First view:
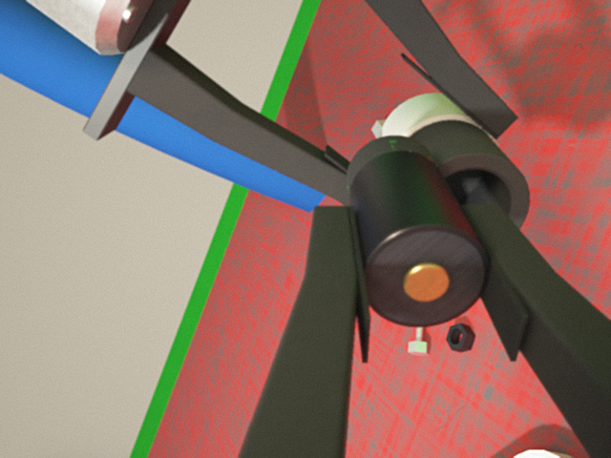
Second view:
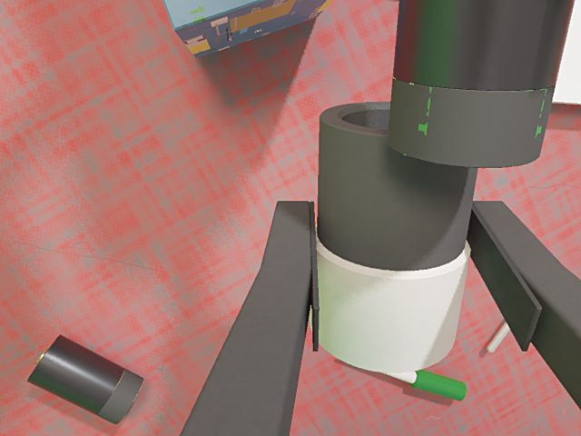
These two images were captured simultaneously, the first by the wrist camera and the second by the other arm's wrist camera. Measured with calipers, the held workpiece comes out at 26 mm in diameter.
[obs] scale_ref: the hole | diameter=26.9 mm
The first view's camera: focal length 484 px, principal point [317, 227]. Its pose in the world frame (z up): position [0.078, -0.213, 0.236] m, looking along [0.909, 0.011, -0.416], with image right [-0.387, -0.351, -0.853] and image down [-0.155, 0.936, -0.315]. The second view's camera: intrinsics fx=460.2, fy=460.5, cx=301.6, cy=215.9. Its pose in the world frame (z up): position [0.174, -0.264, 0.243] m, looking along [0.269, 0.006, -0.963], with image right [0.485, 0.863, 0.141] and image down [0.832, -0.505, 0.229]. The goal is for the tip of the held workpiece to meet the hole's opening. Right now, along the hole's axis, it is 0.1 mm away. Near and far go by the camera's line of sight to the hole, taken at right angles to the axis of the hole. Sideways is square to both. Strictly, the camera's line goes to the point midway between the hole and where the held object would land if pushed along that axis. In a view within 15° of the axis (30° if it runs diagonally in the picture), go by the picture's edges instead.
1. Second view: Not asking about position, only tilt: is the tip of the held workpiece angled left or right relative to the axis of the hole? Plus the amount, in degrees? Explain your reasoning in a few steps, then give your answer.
Tip at [460, 146]
20 mm back along its center line: [478, 26]
If it were straight, that would be at [478, 26]
The difference has a component of 0.0 px left
At about 6.53 px/mm, that's 0.0 / 6.53 = 0.0 mm
Its rear end leans asin(0.0 / 20) = 0° that way
=> 0°
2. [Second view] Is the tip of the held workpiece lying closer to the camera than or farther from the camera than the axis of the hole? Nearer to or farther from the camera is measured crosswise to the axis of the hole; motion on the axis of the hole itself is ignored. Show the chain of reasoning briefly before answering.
The second view: tip at [460, 146], hole at [400, 116]
The first view: tip at [390, 177], hole at [467, 211]
Let g be the gap along the axis, d the offset away from the second view's camera, and s the offset to the right in the second view
s ≈ 12.4 mm
In the second view it looks -4.8 mm out along the axis: 0.98 g + 0.2 d - 0.01 s = -4.8
In the first view it looks -19.2 mm out along the axis: 0.55 g + 0.83 d + 0.05 s = -19.2
Solving: g = 0.1 mm, d = -24.0 mm
=> closer
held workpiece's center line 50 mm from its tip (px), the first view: [425, 280]
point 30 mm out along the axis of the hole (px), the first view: [501, 268]
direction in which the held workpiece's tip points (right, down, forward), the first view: [-0.01, -0.51, 0.86]
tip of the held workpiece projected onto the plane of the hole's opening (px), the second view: [460, 147]
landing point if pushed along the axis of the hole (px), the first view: [390, 176]
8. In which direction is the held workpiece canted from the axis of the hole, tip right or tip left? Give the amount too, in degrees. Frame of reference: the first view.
0°
